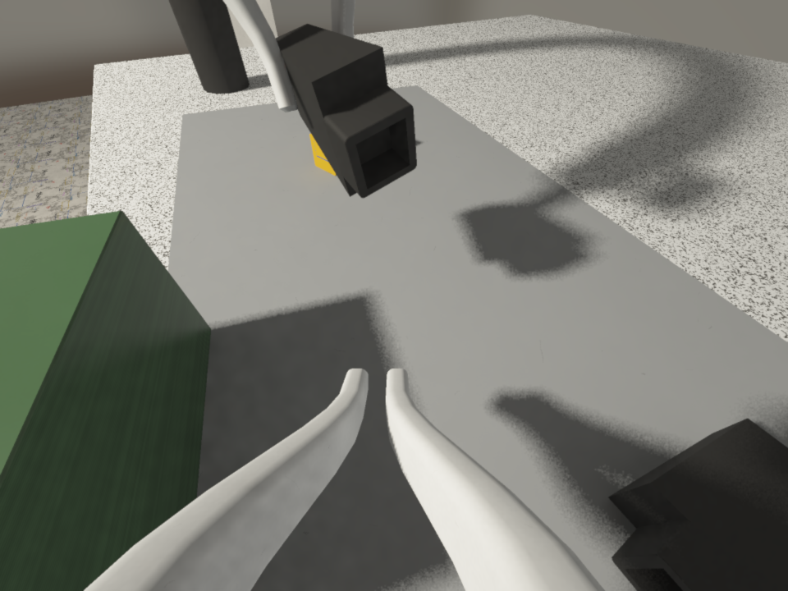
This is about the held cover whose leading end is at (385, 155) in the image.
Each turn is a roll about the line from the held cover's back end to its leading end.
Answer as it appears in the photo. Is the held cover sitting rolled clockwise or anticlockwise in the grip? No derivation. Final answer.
anticlockwise
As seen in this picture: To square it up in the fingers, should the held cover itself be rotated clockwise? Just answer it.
yes
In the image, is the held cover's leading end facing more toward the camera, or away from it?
toward
